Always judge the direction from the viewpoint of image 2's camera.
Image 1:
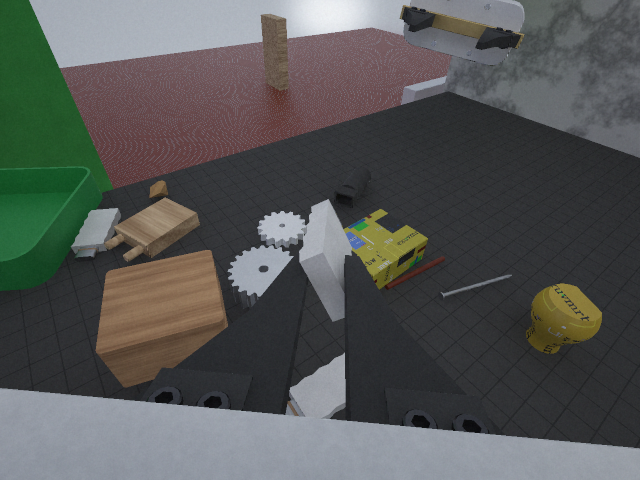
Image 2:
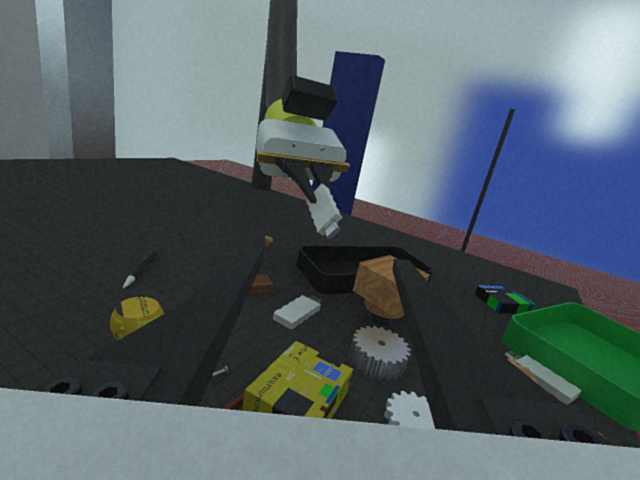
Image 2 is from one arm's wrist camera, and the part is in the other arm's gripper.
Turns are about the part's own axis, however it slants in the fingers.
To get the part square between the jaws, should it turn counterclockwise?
yes
